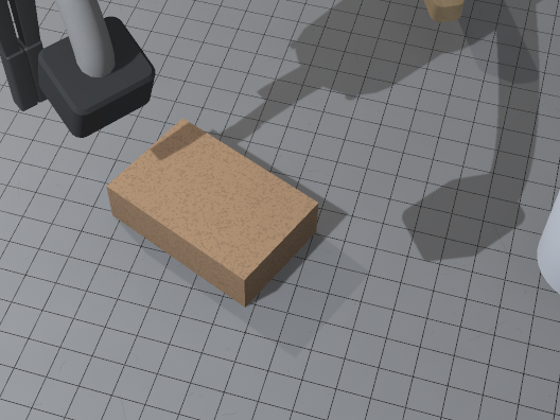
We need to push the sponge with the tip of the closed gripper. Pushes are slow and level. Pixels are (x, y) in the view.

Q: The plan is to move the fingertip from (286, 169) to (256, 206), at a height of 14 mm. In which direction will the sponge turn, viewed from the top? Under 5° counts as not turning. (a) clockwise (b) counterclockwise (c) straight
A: a
